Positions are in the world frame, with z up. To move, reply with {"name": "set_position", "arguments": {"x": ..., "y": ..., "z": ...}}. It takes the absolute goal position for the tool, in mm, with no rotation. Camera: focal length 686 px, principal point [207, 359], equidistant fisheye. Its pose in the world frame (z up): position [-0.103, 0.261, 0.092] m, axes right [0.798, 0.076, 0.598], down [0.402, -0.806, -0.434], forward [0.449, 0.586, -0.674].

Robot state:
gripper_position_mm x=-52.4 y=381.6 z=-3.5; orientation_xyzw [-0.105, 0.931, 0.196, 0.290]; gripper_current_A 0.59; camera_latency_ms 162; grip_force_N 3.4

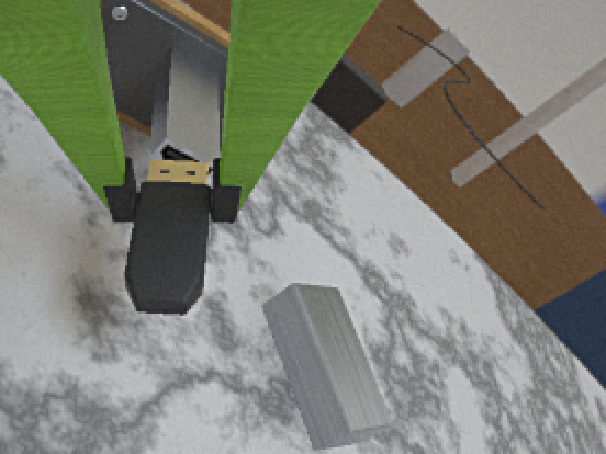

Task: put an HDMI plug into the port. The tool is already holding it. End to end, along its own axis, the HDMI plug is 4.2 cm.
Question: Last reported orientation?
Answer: [-0.105, 0.931, 0.196, 0.290]
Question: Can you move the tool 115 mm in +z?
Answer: {"name": "set_position", "arguments": {"x": -52.4, "y": 381.6, "z": 111.5}}
